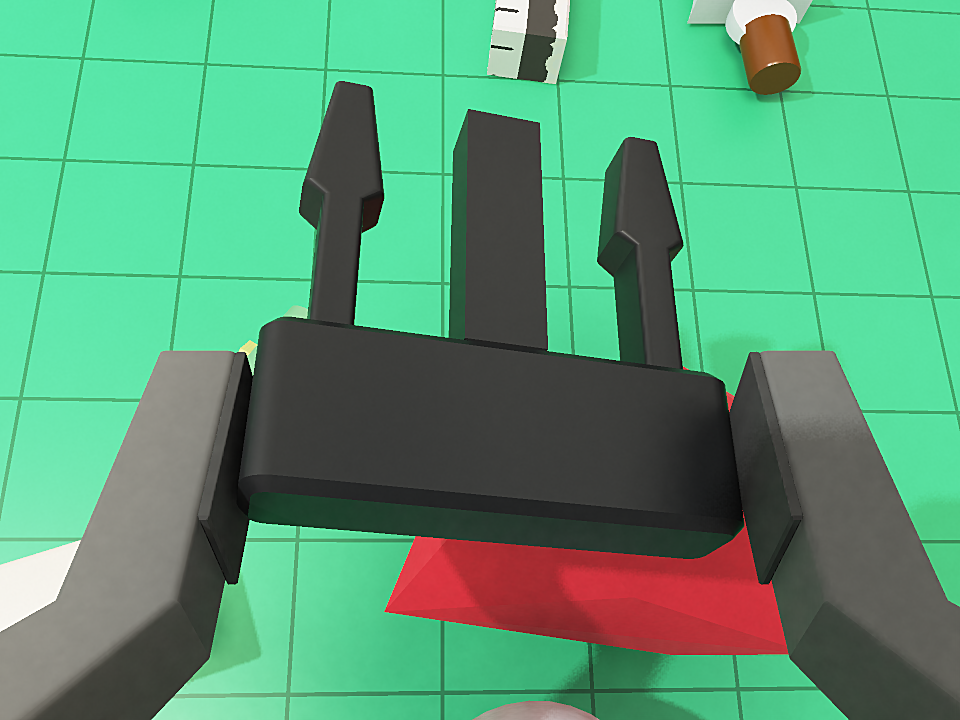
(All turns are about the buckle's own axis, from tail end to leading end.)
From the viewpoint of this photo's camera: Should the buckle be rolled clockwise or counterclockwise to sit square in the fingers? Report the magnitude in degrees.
14.8° counterclockwise
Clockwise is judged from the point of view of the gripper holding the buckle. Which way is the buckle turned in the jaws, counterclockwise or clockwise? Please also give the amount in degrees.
14.8° clockwise
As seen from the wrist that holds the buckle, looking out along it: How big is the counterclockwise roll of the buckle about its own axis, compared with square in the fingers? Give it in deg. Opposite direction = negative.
-14.8
